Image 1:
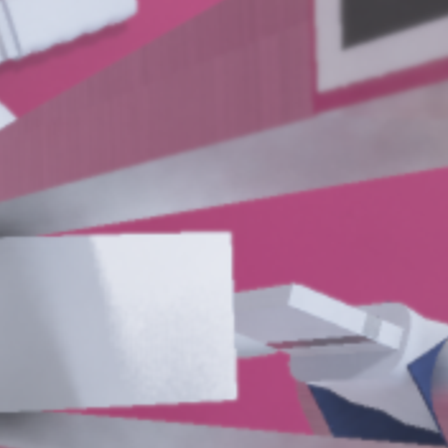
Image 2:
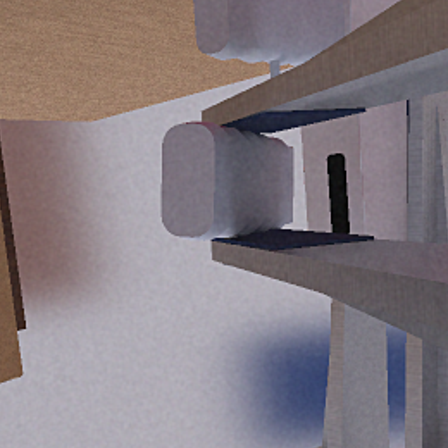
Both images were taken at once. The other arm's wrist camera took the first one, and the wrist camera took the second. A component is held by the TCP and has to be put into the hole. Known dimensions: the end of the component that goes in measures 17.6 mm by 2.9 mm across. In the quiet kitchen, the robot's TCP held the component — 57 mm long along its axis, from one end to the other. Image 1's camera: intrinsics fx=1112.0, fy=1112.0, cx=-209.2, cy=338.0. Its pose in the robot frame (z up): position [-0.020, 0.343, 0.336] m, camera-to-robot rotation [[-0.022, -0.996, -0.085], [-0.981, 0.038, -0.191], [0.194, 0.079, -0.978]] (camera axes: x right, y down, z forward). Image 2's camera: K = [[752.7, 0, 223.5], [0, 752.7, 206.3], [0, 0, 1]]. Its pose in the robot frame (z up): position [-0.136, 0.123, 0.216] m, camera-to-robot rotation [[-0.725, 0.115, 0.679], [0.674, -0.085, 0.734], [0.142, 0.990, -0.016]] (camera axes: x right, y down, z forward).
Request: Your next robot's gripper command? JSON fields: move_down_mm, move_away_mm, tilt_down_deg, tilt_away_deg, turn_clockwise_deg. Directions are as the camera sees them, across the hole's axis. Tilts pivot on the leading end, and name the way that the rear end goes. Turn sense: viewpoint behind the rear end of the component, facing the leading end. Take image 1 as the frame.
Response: {"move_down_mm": 3.3, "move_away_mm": -3.3, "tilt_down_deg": -22, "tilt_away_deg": -2, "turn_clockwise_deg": -4}
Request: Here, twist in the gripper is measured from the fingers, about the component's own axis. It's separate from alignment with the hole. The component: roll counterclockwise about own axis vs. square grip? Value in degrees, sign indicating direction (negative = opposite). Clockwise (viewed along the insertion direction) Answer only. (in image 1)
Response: -4
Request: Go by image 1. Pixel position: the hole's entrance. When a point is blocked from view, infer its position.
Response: (146, 332)
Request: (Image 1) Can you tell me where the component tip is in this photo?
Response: (244, 301)
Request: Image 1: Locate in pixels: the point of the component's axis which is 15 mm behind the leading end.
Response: (339, 340)
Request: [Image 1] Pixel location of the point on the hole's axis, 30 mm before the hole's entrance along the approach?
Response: (365, 323)
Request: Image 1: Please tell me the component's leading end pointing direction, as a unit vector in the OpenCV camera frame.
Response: [-0.91, -0.33, -0.23]
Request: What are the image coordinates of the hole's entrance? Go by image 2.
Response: (338, 194)
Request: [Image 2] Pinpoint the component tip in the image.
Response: (287, 185)
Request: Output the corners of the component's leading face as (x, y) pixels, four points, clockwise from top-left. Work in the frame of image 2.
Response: (282, 149), (294, 149), (293, 221), (281, 221)
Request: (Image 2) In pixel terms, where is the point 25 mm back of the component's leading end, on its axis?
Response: (252, 183)
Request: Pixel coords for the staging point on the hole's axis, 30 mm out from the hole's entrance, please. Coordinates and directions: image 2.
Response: (259, 203)
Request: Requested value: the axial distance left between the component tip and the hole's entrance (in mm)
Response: 15
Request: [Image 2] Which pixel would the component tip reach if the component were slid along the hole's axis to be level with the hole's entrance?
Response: (326, 182)
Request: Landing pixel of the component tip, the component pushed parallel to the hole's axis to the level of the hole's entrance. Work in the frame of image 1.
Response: (132, 305)
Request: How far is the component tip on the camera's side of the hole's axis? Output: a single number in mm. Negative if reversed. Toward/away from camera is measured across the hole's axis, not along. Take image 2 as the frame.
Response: -3
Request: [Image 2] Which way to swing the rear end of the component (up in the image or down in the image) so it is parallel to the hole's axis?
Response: down
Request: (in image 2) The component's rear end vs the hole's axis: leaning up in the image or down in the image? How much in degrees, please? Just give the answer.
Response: 2° up
